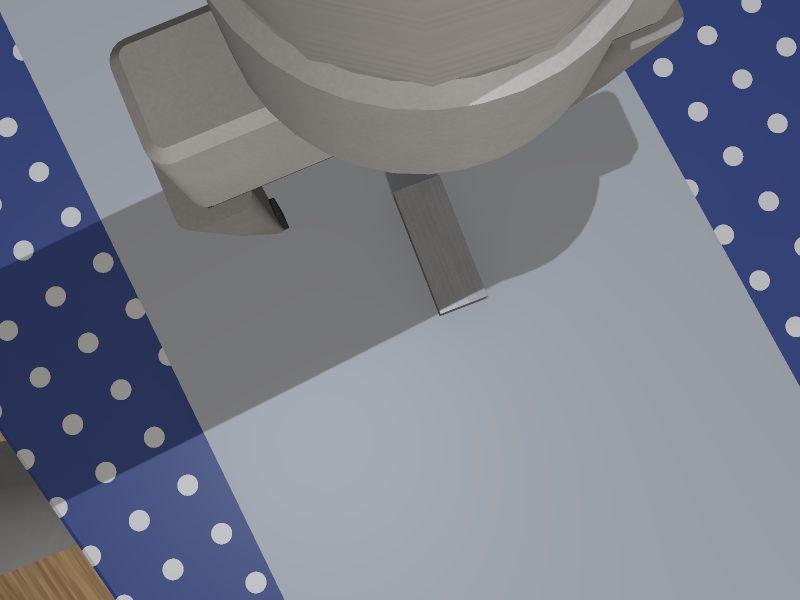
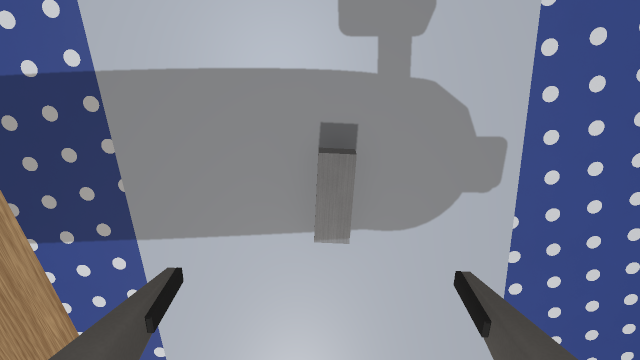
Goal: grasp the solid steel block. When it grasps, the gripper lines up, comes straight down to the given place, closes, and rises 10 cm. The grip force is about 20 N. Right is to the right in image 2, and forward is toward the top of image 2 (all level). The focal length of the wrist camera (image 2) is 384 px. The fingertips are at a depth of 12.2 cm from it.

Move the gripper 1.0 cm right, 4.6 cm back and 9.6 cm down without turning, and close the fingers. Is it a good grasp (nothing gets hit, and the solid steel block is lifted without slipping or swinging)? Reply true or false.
false
